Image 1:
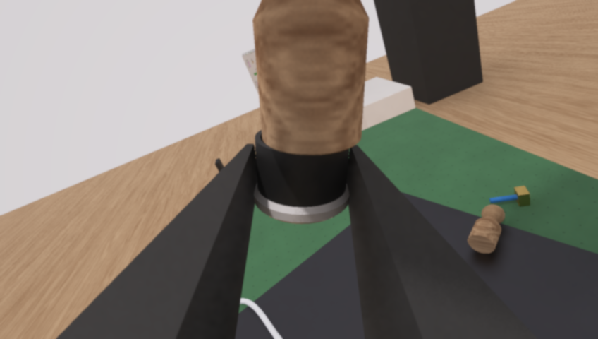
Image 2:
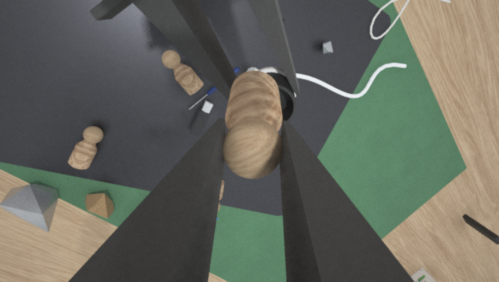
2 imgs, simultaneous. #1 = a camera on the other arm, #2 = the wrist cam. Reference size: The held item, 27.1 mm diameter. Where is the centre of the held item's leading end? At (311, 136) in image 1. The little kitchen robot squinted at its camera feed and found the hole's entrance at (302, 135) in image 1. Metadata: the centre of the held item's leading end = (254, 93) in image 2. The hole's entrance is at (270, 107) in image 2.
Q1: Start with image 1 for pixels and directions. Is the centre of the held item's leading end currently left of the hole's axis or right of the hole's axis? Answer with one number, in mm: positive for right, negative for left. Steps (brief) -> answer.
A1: Leading end at (311, 136), hole at (302, 135)
Gap along the axis ≈ 4.9 mm
Pushed straight in, it lands at (311, 153)
Its miss has a component of 9.1 px right
Scale that way ≈ 3.28 px/mm
Offset = 9.1 / 3.28 = 2.8 mm
Answer: 2.8
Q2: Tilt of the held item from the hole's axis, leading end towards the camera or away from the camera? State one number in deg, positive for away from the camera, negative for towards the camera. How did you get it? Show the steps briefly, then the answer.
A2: If it were straight, the held item would be seen about 71° from end-on
It's seen about 70° from end-on
Its back end leans 71 - 70 = 1° towards the camera, so its leading end points away from the camera
Answer: 1
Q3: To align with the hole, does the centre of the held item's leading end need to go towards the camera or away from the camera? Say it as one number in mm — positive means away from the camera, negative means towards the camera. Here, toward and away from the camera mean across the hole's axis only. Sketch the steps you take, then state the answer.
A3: Image 1: leading end at (311, 136), hole at (302, 135)
Image 2: leading end at (254, 93), hole at (270, 107)
Let g be the gap along the axis, d the offset away from image 1's camera, and s the offset to the right in image 1
s ≈ 2.8 mm
In image 1 it looks -0.2 mm out along the axis: 0.95 g + 0.32 d = -0.2
In image 2 it looks -8.3 mm out along the axis: 0.49 g + 0.79 d + 0.37 s = -8.3
Solving: g = 4.8 mm, d = -14.8 mm
Answer: 14.8
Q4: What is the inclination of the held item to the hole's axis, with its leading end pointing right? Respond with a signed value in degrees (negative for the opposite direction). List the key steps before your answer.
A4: Leading end at (311, 136)
30 mm back along its center line: (310, 15)
If it were straight, that would be at (314, 15)
The difference has a component of 4.2 px left
At about 4.26 px/mm, that's 4.2 / 4.26 = 1.0 mm
Its back end leans asin(1.0 / 30) = 2° that way, so its leading end points right
Answer: 2
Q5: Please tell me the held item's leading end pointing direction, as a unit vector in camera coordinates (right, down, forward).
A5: [0.02, 0.89, 0.45]
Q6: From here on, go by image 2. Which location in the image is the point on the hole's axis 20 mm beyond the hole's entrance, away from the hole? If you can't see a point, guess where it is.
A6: (271, 126)
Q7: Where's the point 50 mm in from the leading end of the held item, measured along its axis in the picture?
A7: (252, 145)
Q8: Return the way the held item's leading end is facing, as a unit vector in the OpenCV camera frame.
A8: [0.01, -0.58, 0.81]
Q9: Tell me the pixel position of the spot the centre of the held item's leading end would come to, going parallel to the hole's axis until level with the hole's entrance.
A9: (255, 89)
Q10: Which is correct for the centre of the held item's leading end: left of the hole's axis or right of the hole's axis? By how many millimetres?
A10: left, 9.6 mm
